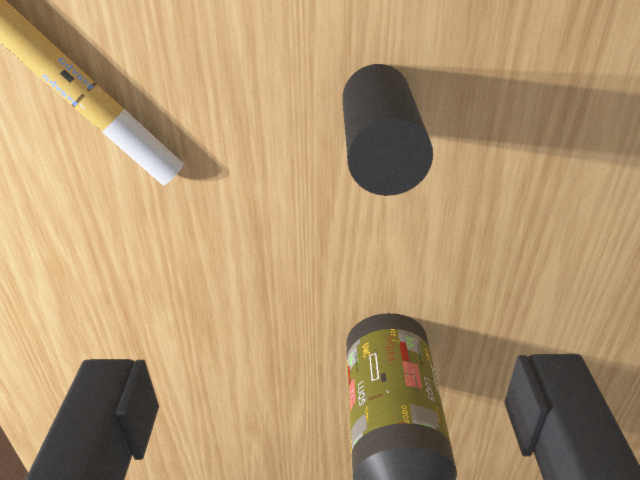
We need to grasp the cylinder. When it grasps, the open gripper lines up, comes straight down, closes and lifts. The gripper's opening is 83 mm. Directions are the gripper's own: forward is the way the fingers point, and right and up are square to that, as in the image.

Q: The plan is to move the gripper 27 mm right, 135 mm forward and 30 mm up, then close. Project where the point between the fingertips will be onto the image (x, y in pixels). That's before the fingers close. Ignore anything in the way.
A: (390, 68)

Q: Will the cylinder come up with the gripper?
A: No

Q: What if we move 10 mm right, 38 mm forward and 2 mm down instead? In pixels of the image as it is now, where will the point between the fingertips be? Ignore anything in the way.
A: (363, 282)

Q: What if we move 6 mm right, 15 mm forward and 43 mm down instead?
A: (349, 436)

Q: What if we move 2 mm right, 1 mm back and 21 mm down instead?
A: (341, 438)

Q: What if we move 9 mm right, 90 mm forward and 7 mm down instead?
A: (351, 204)
